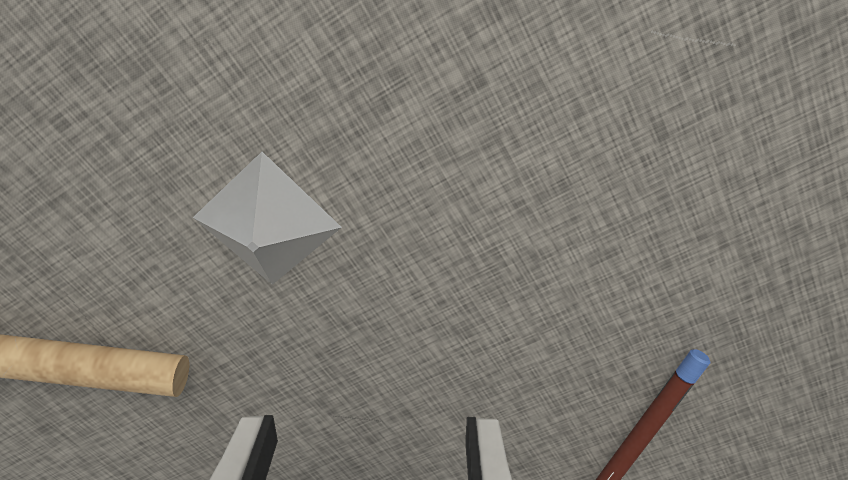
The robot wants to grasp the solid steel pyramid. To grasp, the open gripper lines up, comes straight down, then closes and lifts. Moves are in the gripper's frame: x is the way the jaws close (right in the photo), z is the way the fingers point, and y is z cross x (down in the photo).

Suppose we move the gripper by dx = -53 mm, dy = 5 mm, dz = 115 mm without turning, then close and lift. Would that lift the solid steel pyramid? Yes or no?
No

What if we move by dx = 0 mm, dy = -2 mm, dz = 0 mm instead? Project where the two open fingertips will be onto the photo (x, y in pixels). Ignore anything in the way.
[275, 422] and [466, 424]

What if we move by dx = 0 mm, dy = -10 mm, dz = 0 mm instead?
[270, 396] and [467, 398]

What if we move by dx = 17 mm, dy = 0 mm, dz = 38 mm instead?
[365, 326] and [514, 328]

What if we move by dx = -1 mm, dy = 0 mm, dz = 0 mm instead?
[273, 427] and [463, 428]

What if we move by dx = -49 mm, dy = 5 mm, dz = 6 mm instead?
[87, 421] and [265, 422]
